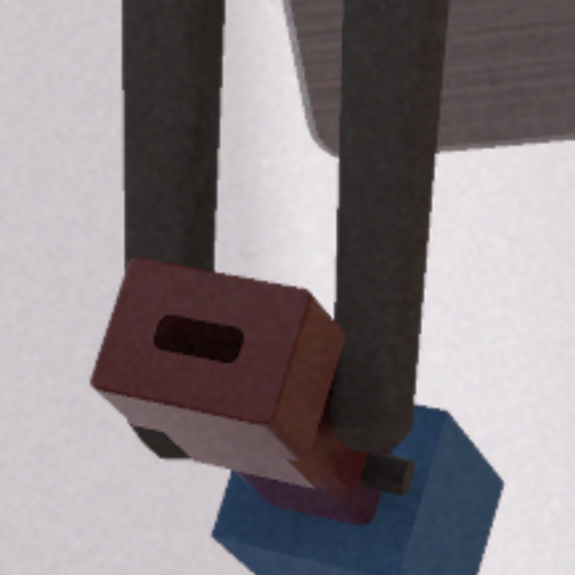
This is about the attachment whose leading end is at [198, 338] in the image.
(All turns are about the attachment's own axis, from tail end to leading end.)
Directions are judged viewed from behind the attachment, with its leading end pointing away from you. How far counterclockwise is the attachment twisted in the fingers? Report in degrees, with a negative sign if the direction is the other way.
15
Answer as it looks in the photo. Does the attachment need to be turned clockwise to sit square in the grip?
no
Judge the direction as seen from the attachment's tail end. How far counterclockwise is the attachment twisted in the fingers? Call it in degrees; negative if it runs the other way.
15
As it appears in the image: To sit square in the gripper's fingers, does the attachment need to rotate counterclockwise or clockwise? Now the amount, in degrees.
counterclockwise, 15°
